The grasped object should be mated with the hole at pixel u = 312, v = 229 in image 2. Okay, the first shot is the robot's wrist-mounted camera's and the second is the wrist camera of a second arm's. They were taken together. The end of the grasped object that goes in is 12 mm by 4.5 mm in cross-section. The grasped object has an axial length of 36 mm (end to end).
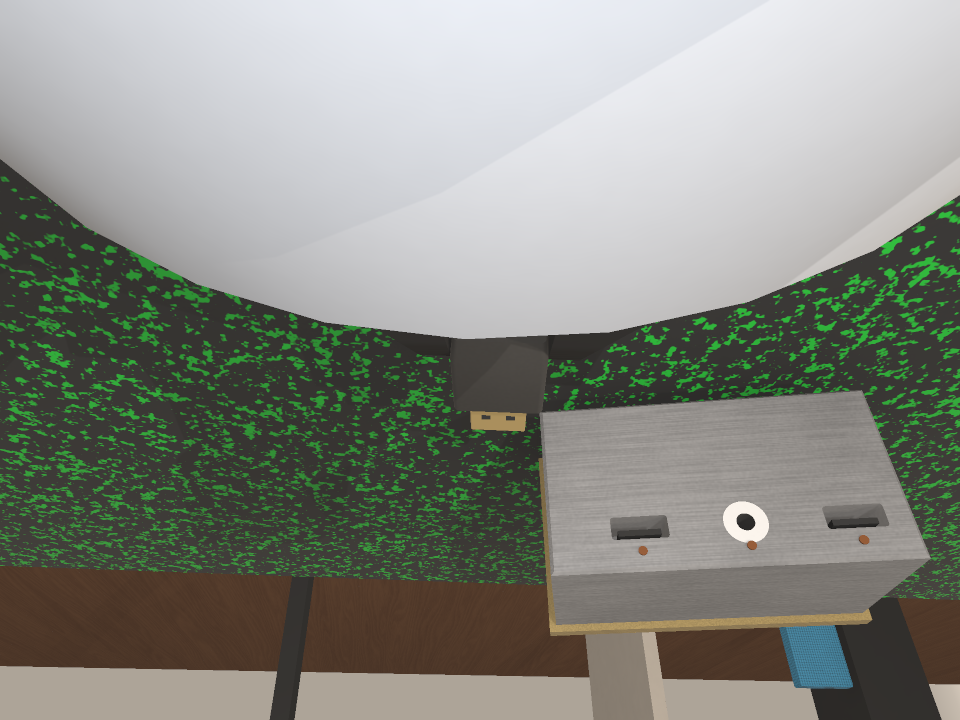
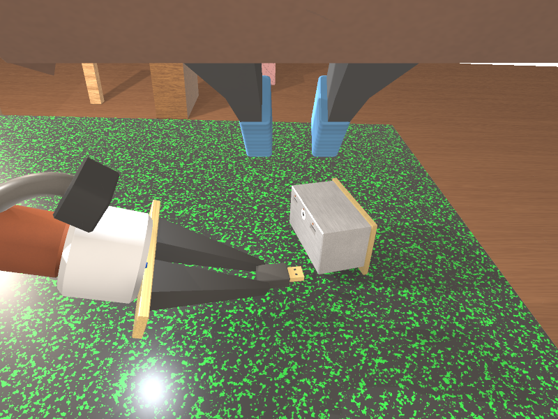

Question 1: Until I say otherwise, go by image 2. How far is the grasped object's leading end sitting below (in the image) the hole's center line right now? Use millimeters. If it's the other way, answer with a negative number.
33.9

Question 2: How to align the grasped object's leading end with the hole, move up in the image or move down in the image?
up

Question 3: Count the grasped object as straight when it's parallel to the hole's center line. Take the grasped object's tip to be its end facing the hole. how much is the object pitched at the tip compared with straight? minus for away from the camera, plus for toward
+4°

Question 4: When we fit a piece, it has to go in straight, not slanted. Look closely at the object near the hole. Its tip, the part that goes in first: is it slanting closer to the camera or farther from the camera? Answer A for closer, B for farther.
A

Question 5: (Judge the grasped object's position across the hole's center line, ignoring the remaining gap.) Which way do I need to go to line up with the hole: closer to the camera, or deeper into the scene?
Deeper into the scene.

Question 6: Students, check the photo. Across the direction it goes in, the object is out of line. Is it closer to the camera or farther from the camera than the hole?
Closer

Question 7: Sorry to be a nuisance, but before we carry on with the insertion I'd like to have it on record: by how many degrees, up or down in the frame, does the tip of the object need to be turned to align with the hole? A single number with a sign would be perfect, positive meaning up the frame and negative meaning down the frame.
+4°

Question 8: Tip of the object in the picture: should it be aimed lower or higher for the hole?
higher

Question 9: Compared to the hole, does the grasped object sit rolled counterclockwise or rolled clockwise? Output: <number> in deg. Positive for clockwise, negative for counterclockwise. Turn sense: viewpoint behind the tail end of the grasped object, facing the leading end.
4

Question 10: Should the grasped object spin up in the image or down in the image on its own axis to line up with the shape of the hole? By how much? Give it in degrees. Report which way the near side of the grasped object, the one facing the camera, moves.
up, 4°
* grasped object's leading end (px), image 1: (498, 422)
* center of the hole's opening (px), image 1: (639, 527)
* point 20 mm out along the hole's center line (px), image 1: (646, 489)
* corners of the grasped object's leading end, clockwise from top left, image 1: (472, 412), (525, 414), (524, 431), (470, 429)
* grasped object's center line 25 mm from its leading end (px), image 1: (499, 357)
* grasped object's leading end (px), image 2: (302, 273)
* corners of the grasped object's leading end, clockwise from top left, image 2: (301, 265), (304, 276), (303, 280), (300, 270)
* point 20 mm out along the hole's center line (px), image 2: (289, 232)
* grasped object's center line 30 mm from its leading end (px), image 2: (264, 276)
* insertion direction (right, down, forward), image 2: [0.96, -0.12, 0.26]
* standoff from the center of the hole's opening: 18.1 mm
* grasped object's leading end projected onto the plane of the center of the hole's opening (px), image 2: (323, 269)
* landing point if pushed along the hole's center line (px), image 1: (505, 459)

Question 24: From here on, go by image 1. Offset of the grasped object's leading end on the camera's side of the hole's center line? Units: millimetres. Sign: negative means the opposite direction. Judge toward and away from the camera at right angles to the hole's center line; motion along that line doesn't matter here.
-17.4

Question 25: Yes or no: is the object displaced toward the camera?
No
